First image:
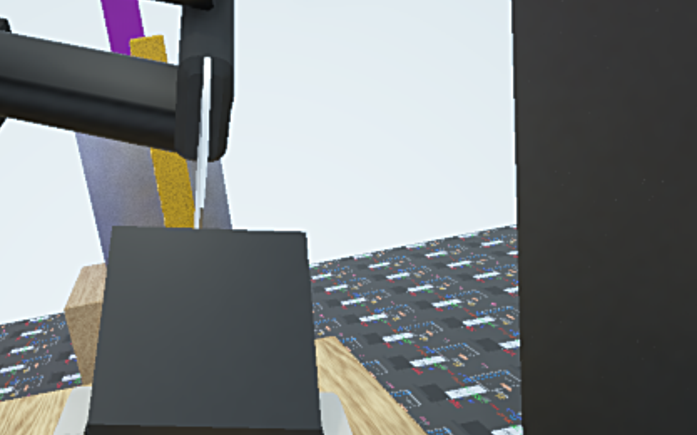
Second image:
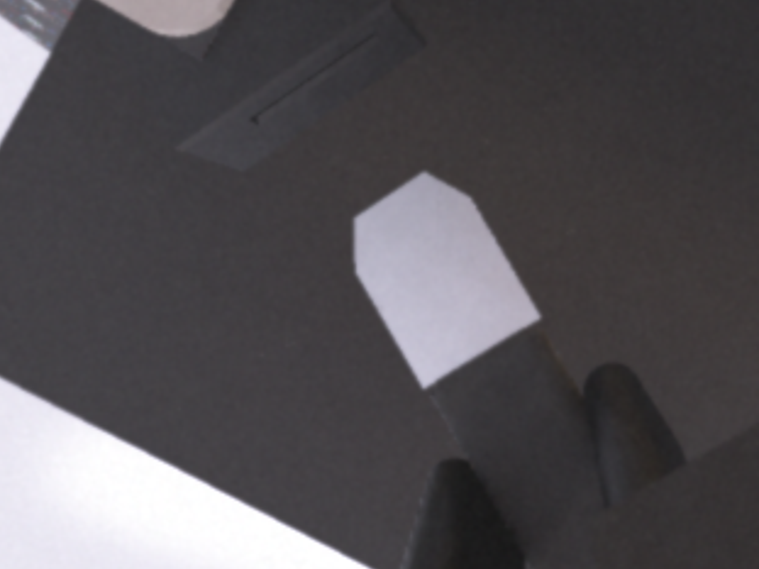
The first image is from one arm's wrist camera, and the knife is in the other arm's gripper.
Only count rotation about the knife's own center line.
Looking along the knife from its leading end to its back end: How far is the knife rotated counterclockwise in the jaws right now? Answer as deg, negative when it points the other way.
-3.0
